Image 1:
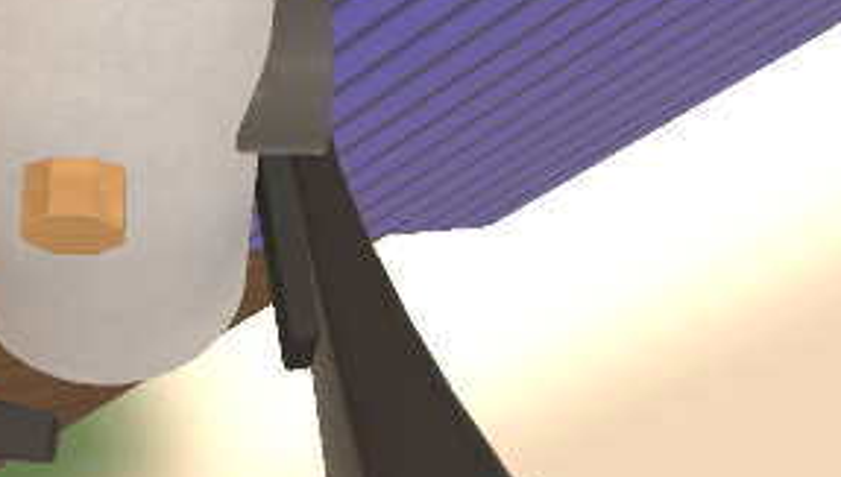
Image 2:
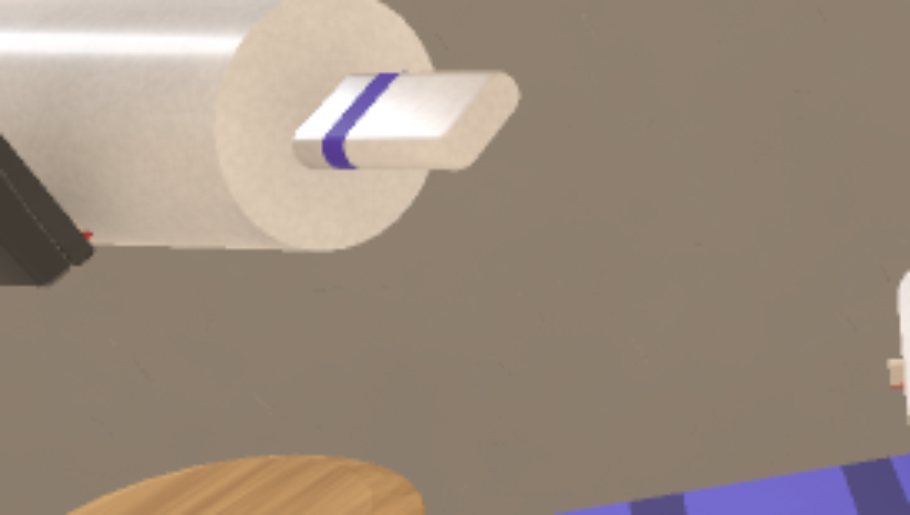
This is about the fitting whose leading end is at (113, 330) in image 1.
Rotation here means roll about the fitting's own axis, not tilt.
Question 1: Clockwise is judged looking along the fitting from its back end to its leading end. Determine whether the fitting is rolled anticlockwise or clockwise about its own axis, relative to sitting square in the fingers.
clockwise
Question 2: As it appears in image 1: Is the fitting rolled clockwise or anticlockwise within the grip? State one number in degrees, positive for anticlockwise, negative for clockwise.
-7.6
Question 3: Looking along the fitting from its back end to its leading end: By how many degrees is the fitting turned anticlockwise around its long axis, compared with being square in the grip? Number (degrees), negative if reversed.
-7.6
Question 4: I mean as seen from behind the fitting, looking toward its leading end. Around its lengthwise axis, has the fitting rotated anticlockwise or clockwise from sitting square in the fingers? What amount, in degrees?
clockwise, 7.6 degrees
